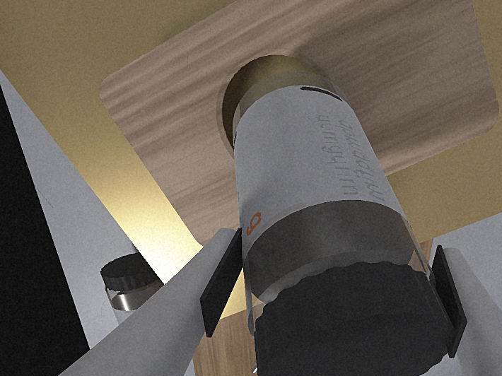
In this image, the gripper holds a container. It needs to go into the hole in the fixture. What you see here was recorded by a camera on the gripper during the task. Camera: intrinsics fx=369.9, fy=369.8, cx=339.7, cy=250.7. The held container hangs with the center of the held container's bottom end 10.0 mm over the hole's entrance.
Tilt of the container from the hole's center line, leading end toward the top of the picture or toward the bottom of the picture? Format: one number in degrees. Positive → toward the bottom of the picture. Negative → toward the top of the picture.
-23
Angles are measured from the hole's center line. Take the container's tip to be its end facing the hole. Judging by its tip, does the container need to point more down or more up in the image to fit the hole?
down
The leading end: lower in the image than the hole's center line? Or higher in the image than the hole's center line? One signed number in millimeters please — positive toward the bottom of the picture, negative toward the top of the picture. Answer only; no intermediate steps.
2
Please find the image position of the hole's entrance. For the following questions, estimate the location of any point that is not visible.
[280, 121]
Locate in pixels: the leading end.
[294, 129]
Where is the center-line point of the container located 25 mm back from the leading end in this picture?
[305, 169]
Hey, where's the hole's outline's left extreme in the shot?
[221, 121]
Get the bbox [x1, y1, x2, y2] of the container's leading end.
[238, 74, 347, 174]
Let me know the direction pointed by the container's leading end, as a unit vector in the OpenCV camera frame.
[-0.23, -0.75, 0.63]
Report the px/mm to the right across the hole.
2.5
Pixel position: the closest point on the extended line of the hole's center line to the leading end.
[275, 125]
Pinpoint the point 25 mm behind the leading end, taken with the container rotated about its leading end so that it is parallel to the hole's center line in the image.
[283, 141]
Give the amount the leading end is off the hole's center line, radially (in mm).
7
